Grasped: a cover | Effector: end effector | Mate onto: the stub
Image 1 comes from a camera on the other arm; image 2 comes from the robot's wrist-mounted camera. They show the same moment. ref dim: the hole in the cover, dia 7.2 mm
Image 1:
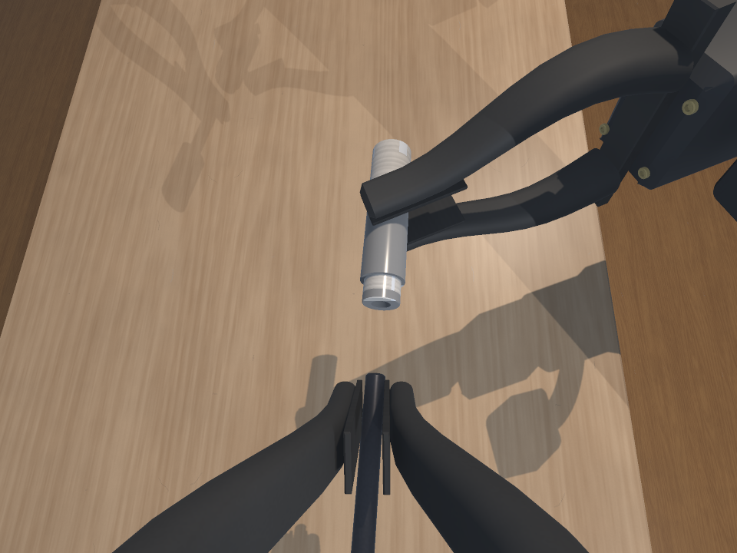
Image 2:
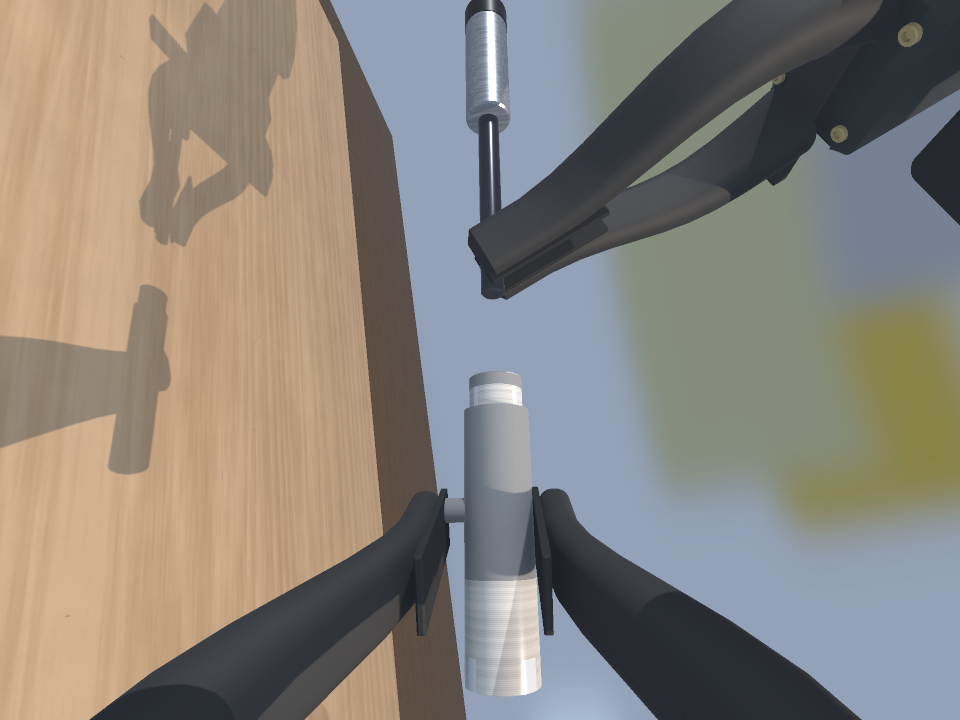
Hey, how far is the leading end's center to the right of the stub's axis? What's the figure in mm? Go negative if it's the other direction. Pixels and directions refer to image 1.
0
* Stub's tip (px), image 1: (375, 374)
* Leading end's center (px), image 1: (380, 304)
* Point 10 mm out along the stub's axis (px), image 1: (377, 344)
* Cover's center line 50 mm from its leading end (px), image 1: (389, 191)
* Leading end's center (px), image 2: (495, 378)
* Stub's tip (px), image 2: (492, 295)
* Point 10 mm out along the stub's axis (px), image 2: (493, 327)
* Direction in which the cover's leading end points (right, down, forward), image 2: [-0.01, -0.94, 0.33]
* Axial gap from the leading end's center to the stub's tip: 25 mm
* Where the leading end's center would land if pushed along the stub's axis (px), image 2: (492, 295)
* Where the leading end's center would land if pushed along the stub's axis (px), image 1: (375, 374)
